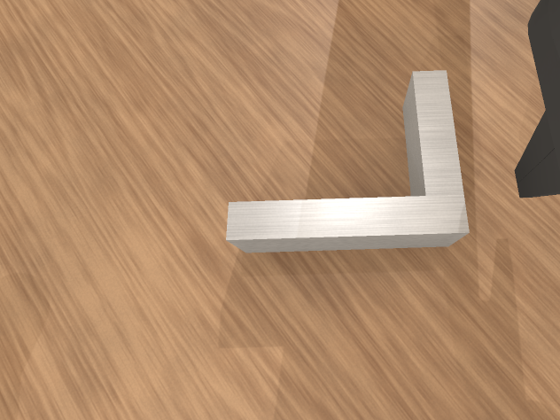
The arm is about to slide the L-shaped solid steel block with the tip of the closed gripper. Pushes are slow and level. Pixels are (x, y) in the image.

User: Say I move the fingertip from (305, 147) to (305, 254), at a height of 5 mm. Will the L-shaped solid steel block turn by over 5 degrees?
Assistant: Yes.
